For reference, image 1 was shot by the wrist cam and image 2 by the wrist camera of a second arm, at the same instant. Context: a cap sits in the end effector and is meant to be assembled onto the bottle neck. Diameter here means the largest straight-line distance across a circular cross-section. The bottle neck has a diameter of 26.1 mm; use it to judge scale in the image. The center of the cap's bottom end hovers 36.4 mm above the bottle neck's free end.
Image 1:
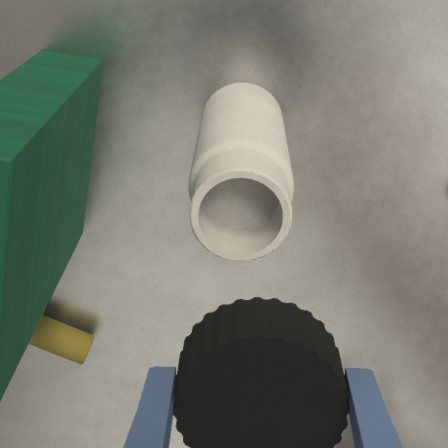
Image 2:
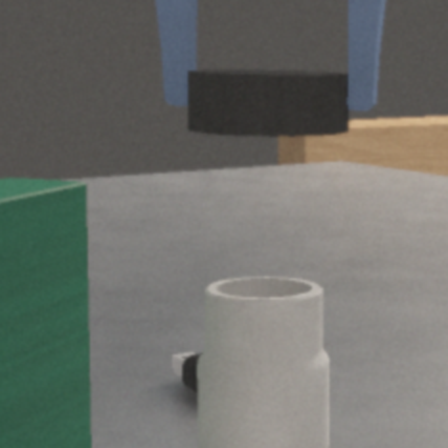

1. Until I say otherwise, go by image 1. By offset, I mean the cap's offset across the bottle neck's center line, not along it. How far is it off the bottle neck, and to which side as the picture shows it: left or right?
4.0 mm to the right

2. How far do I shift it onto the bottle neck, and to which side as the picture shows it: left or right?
4.0 mm to the left

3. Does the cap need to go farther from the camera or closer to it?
Closer to the camera, by 15.1 mm.

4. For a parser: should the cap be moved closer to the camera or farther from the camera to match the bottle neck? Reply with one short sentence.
It should be moved closer to the camera.
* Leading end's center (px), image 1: (259, 367)
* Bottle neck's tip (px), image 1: (240, 216)
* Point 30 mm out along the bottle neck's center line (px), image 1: (239, 284)
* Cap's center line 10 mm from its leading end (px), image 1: (260, 403)
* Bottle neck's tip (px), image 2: (264, 287)
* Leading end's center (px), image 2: (268, 130)
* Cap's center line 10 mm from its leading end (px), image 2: (269, 81)
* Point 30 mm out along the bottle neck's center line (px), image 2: (264, 153)
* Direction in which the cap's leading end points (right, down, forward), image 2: [-0.02, 0.99, 0.14]
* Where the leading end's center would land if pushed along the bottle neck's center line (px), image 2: (268, 302)
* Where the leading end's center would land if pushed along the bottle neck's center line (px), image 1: (256, 269)

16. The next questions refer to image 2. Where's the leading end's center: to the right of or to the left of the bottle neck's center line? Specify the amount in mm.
Right, 0.9 mm

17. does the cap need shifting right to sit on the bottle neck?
no
